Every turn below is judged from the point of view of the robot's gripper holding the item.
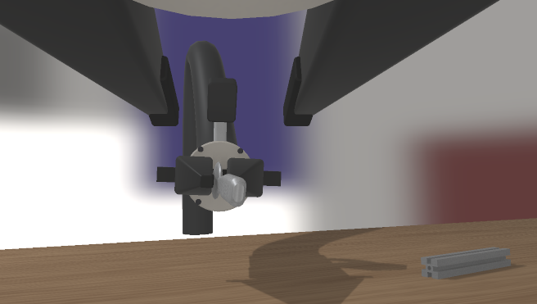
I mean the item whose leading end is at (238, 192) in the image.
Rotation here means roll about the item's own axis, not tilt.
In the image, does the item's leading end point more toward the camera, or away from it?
Toward
